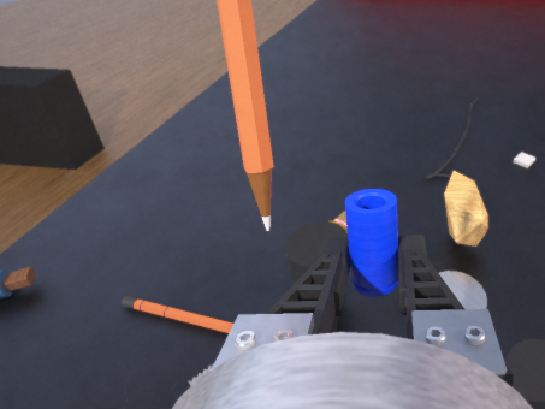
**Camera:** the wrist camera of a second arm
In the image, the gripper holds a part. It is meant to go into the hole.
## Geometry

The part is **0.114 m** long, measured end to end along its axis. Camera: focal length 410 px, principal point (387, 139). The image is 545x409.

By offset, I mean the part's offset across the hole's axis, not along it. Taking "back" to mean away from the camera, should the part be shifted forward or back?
back
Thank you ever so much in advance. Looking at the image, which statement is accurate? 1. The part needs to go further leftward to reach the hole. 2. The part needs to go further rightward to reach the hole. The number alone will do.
2
